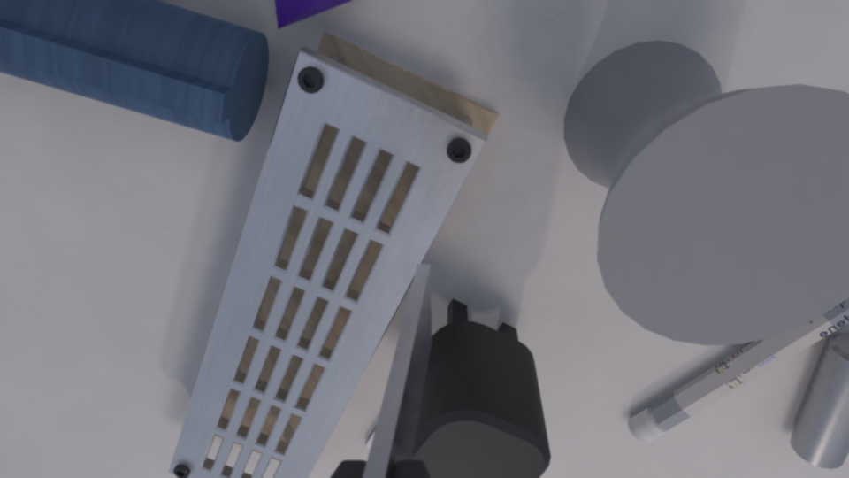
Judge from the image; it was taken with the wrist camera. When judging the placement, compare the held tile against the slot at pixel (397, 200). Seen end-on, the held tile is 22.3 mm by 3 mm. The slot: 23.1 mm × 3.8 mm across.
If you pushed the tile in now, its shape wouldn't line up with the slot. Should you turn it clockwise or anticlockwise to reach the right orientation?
Turn it clockwise.
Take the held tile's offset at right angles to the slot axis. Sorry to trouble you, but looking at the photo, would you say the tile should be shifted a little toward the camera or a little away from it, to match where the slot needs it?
toward
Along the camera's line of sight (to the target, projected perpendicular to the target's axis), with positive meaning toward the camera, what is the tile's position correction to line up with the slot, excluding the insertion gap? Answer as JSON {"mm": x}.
{"mm": 8.7}
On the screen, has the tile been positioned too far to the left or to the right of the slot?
It has been positioned too far to the right.
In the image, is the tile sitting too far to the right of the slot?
Yes
